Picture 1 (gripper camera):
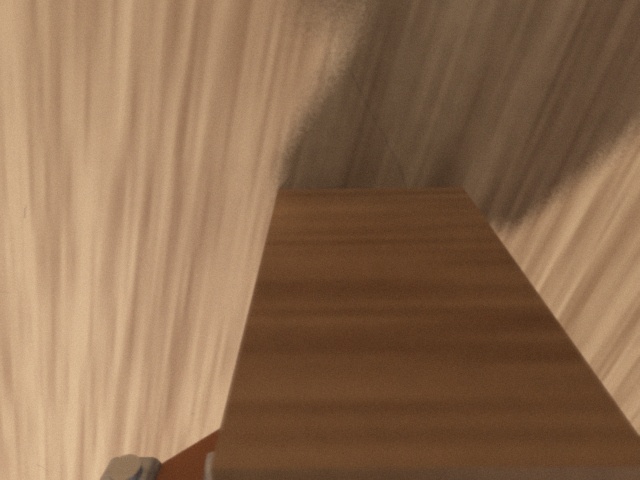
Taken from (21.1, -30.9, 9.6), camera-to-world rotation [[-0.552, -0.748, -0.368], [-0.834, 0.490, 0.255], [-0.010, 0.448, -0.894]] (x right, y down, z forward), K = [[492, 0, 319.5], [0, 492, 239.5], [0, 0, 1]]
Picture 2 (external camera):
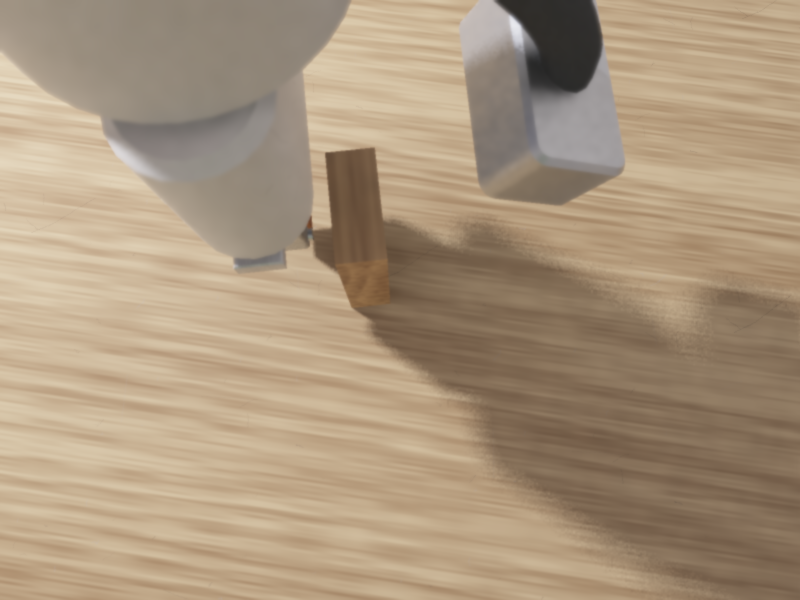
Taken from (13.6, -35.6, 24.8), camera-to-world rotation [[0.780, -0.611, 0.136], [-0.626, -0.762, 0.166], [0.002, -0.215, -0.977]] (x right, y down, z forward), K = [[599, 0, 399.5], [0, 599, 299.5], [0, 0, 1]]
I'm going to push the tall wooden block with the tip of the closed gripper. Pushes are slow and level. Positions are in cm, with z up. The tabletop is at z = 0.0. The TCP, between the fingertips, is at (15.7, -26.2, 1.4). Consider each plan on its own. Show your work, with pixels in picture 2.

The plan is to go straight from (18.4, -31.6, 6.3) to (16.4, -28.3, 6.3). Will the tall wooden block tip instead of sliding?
Center of mass: (361, 237)
Path: (437, 235) to (325, 199)
The push is 6.3 cm up, and the edge of the base is 1.0 cm past the center of mass.
Tipping takes table friction over about 0.2, and most tables have more.
Answer: Yes

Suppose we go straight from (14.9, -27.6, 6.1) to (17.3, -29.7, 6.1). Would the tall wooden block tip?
Center of mass: (361, 237)
Path: (278, 210) to (373, 215)
The push is 6.1 cm up, and the edge of the base is 0.8 cm past the center of mass.
Tipping takes table friction over about 0.1, and most tables have more.
Answer: Yes.

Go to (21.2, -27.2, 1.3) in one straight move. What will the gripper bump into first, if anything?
Path of the gripper's tip: (297, 216) to (414, 157)
Height above the table: 1.4 cm to 1.3 cm
After 1.0 cm, a finger hits the tall wooden block at (336, 221).
Answer: The tall wooden block

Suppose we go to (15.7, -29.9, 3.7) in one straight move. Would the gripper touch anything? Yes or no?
Path of the gripper's tip: (297, 216) to (345, 269)
Height above the table: 1.4 cm to 3.7 cm
After 2.0 cm, a finger hits the tall wooden block at (331, 193).
Answer: Yes
